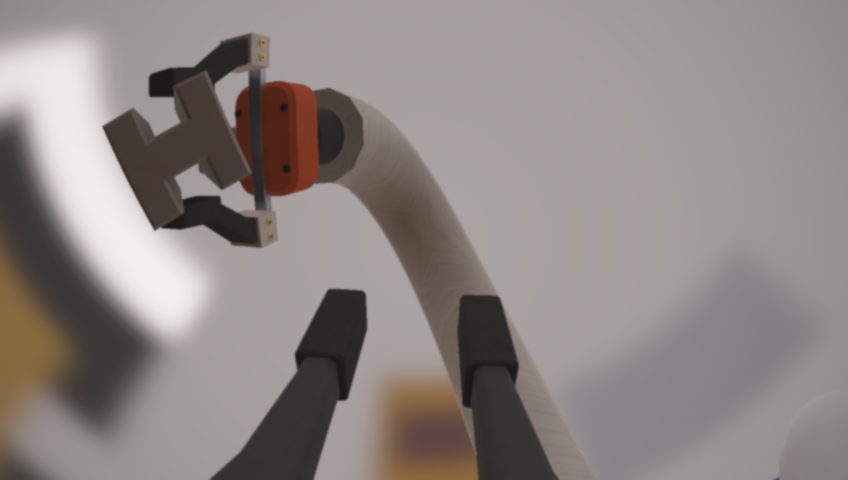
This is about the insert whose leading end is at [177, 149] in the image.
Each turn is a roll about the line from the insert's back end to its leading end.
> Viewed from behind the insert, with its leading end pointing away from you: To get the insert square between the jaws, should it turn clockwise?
no
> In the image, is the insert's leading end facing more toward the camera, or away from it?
toward
